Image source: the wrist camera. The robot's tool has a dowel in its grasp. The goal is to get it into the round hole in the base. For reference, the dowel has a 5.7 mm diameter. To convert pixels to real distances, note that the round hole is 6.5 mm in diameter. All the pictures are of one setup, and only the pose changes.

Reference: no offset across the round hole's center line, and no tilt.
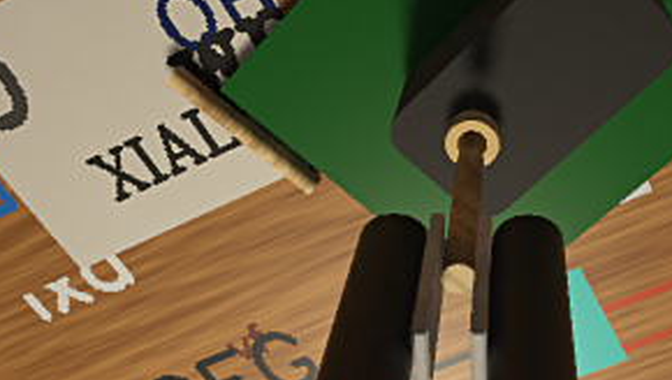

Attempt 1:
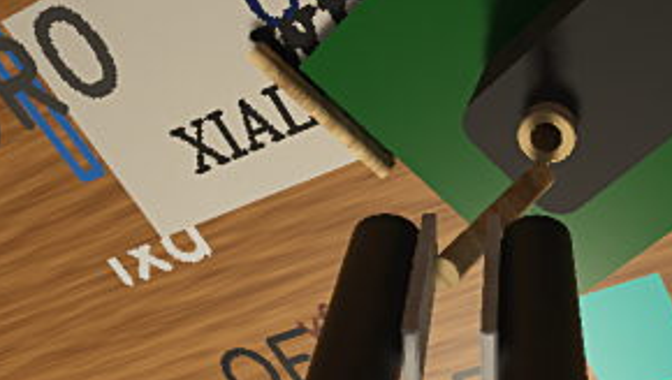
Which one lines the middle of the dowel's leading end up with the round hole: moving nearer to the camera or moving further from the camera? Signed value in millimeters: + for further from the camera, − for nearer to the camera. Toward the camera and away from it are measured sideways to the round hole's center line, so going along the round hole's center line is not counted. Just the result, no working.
-7.0

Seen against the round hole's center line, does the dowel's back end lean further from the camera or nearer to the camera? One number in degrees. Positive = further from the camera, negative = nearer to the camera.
-1.0

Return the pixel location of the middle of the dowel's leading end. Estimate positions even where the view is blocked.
(542, 174)

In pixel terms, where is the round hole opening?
(546, 137)

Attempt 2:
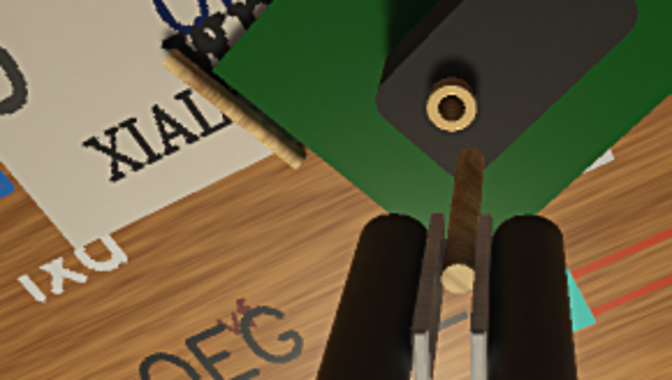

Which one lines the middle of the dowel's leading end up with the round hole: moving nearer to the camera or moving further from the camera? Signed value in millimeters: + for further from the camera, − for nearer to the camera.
-0.8

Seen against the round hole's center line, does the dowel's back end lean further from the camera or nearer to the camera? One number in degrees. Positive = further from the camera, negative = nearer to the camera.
2.1

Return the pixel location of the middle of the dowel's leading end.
(470, 160)

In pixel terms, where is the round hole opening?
(451, 107)

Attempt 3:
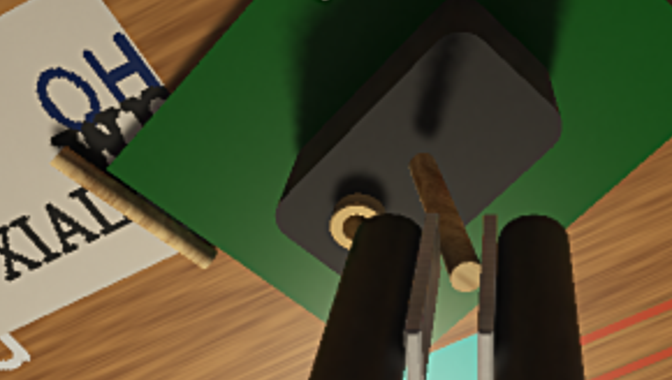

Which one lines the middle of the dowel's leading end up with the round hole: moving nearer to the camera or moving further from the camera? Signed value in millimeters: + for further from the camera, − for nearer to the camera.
17.8

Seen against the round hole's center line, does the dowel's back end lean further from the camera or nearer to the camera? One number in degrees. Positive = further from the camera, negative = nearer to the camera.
-3.1

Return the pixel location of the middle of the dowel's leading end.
(422, 165)

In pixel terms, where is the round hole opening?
(357, 228)

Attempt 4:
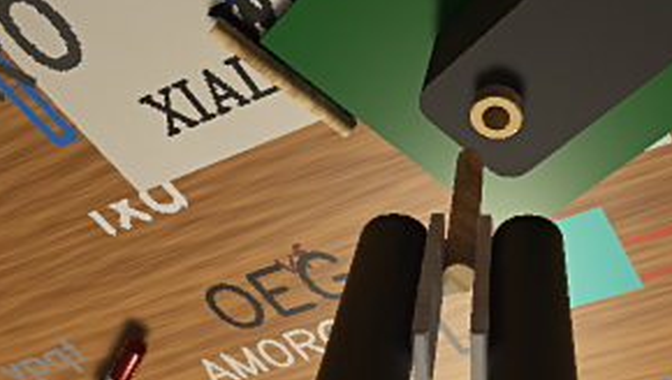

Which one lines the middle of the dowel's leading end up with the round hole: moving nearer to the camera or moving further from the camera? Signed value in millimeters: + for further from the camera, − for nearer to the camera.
2.0

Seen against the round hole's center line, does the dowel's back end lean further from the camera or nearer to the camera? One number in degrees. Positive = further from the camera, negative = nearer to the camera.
-11.4

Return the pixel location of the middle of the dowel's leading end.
(470, 160)

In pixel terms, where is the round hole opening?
(496, 117)

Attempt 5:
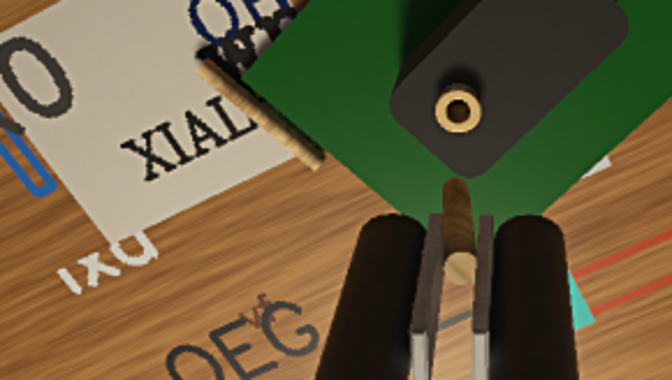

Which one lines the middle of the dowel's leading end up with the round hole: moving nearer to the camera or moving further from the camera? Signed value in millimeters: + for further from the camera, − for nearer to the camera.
-1.8

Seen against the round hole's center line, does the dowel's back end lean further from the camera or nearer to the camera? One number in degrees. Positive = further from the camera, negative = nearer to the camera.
-7.3

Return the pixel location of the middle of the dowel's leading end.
(455, 190)

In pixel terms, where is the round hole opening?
(458, 111)

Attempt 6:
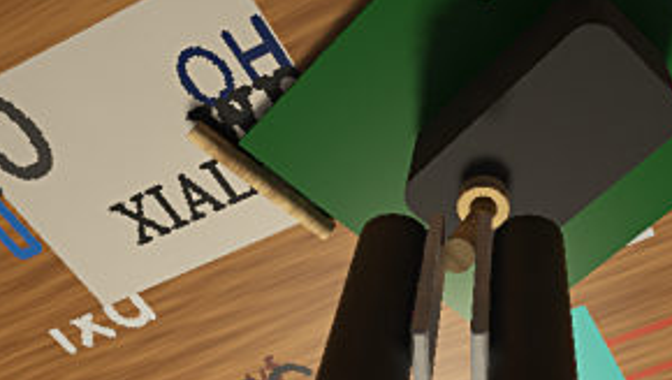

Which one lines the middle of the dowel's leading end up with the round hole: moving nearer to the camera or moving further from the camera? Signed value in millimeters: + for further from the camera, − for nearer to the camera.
3.3

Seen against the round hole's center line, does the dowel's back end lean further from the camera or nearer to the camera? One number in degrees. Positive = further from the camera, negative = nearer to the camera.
-25.2

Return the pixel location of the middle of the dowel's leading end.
(477, 222)

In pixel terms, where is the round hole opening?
(483, 208)
